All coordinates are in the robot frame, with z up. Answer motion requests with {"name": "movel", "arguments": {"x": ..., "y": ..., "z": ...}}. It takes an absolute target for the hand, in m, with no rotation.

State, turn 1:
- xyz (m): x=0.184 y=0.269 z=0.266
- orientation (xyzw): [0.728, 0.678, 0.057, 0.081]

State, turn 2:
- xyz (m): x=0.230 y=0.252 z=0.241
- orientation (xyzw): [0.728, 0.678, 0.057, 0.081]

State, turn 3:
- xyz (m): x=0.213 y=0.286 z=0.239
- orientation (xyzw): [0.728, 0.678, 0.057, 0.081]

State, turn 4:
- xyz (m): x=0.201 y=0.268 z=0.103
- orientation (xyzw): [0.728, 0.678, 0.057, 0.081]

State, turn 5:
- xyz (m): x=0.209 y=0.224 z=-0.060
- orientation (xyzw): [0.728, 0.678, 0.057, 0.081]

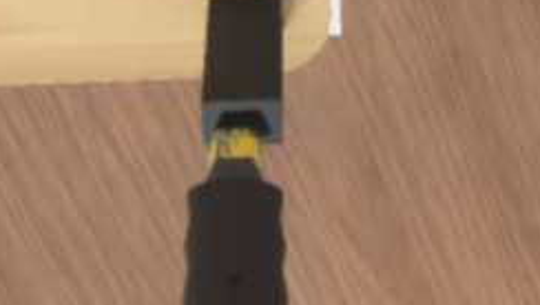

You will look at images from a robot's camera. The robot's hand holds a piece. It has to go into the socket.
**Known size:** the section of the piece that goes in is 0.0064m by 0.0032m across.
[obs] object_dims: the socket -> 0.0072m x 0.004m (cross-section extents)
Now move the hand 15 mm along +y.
{"name": "movel", "arguments": {"x": 0.209, "y": 0.239, "z": -0.060}}

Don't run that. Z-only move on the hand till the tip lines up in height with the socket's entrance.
{"name": "movel", "arguments": {"x": 0.209, "y": 0.224, "z": -0.071}}
